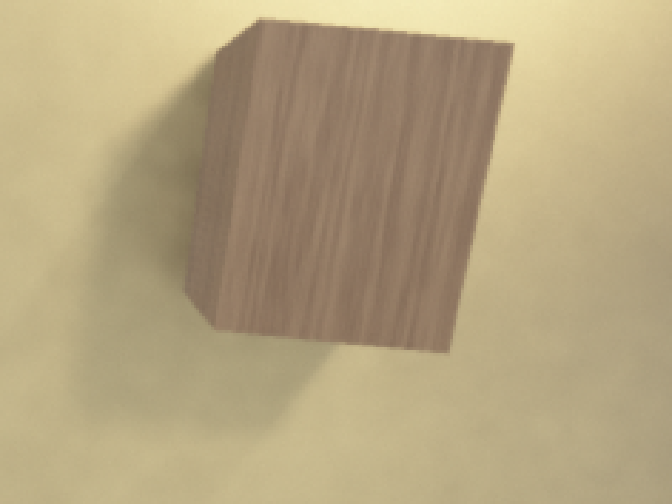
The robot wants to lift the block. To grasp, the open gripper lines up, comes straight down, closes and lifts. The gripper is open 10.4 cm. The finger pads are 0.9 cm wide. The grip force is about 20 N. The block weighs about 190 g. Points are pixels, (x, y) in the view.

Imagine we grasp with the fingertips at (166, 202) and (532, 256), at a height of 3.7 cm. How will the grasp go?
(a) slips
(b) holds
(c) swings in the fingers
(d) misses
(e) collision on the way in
b
